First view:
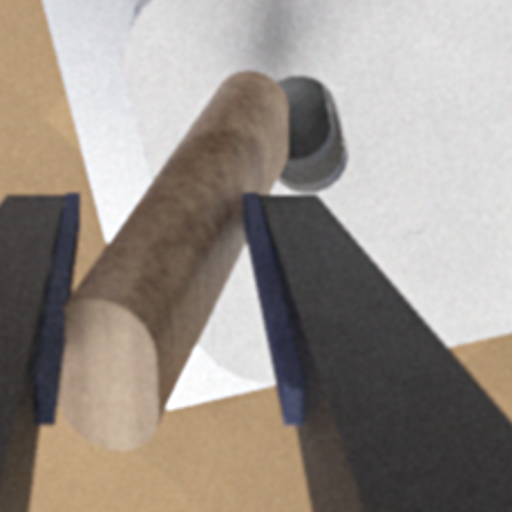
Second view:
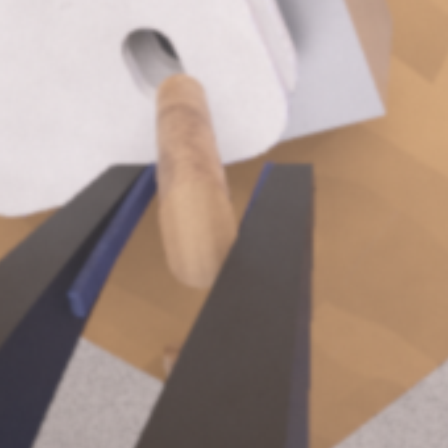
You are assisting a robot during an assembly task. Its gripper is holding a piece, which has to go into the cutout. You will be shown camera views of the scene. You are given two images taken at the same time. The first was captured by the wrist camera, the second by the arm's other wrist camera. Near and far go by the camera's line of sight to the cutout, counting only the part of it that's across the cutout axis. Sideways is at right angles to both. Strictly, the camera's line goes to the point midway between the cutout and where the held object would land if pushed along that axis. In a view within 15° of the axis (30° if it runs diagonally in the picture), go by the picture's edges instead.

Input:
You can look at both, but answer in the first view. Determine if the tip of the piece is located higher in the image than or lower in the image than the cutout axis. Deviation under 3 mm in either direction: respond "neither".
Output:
higher

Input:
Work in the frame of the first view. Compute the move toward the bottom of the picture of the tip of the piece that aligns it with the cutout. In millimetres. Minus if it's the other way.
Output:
+4

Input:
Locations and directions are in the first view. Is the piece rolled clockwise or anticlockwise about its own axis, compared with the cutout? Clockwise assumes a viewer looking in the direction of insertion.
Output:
clockwise

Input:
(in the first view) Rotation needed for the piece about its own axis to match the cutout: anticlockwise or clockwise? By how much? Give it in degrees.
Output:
anticlockwise, 14 degrees

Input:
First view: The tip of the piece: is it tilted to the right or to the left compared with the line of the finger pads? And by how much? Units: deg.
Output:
right, 20 degrees

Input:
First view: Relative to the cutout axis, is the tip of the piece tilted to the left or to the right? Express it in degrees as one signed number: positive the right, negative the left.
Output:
+18

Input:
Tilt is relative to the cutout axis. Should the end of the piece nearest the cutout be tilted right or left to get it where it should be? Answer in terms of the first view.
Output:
left

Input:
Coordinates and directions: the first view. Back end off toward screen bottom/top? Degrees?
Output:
Toward screen bottom, 12°
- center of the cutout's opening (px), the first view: (303, 134)
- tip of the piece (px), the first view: (251, 125)
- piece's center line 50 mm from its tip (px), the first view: (131, 330)
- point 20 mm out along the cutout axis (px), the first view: (320, 170)
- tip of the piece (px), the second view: (183, 114)
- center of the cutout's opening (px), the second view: (154, 66)
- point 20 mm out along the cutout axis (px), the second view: (128, 115)
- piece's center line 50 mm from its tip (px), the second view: (196, 215)
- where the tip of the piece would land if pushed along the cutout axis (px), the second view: (197, 82)
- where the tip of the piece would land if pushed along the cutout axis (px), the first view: (245, 106)
